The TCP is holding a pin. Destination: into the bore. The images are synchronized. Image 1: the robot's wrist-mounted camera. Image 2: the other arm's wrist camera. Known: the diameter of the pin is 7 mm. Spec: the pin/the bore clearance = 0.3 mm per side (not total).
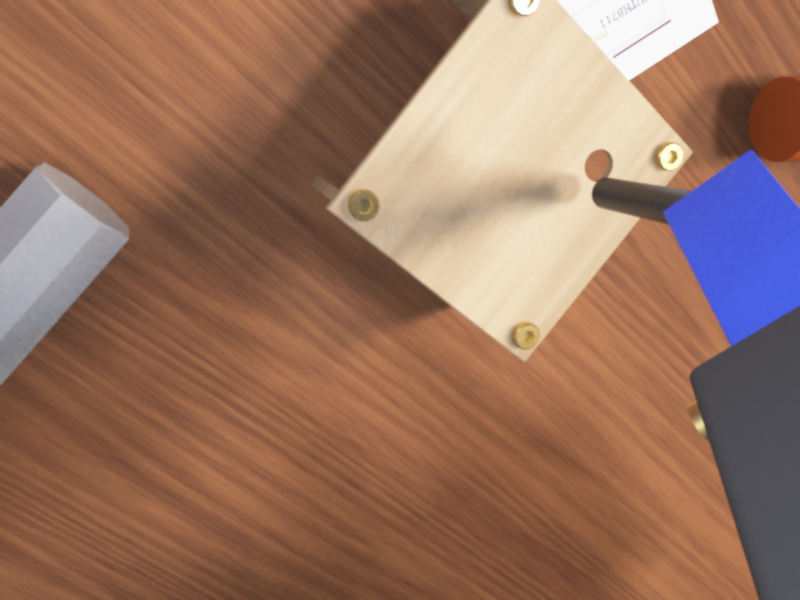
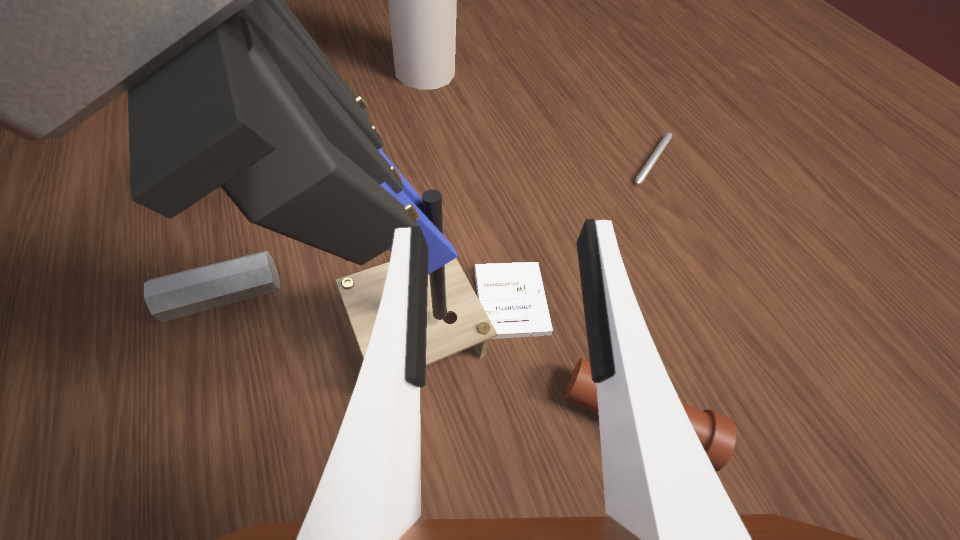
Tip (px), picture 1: (606, 193)
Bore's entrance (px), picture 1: (598, 165)
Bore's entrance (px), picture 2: (449, 317)
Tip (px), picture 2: (439, 313)
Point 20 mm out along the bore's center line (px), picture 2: (451, 298)
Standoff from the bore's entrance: 9.3 mm
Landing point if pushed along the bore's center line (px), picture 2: (439, 322)
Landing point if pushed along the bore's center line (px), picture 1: (584, 186)
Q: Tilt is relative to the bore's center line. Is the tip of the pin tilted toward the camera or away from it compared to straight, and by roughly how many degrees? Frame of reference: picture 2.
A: Toward the camera, 6.1°
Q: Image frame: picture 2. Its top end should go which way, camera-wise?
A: Toward the camera.
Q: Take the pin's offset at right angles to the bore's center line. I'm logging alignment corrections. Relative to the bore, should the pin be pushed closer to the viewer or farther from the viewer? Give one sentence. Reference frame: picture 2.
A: It should be pushed farther from the viewer.
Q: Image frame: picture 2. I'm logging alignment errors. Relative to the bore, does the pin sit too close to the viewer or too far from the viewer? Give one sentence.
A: It sits too close to the viewer.
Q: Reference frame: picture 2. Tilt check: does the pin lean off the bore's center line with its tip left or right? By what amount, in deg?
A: Right, 2.8 degrees
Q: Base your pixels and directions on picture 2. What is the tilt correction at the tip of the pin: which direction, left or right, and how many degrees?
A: Left, 2.8°
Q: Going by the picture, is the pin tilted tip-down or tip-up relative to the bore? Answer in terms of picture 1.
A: tip-down
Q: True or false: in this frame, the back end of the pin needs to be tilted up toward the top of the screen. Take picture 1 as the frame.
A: False
